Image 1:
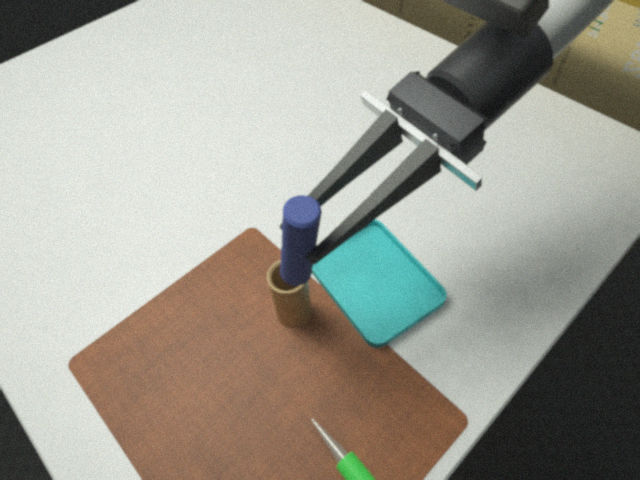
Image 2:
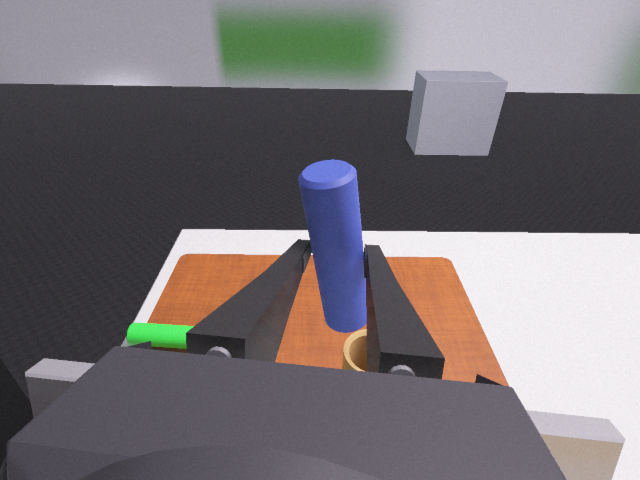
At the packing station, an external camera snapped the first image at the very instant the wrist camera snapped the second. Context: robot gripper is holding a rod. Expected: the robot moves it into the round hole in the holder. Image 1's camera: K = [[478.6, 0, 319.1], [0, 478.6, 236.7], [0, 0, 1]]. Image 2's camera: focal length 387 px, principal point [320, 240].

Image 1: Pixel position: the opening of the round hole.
[287, 275]
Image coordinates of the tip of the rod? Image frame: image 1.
[296, 272]
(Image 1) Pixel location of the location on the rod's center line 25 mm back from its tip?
[297, 257]
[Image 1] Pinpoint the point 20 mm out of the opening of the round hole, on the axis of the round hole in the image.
[284, 262]
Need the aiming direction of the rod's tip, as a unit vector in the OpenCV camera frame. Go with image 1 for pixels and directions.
[-0.09, 0.50, 0.86]
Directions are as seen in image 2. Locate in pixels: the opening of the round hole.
[372, 351]
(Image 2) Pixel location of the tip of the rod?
[347, 317]
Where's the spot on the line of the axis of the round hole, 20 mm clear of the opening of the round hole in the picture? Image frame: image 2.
[376, 326]
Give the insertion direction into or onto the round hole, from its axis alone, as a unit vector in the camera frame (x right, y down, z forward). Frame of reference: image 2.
[-0.02, 0.83, 0.56]
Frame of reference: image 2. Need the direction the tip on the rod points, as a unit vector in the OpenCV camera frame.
[0.14, 0.80, 0.58]
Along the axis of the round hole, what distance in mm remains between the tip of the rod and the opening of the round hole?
25 mm
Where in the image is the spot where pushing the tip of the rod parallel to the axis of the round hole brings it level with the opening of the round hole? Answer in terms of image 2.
[344, 348]
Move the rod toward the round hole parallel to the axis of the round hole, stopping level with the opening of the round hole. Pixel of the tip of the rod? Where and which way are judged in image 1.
[298, 288]
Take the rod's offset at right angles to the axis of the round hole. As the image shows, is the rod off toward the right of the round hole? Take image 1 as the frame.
Yes
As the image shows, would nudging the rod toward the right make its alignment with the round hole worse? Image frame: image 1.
Yes
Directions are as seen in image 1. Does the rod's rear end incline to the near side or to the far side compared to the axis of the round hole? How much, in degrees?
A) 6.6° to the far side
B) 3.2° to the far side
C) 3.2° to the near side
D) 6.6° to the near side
D
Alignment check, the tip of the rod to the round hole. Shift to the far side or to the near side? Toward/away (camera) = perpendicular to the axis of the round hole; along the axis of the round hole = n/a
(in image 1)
Far side
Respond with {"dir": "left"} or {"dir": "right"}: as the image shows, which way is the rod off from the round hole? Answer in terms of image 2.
{"dir": "left"}
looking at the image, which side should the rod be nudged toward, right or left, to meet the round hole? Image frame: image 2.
right
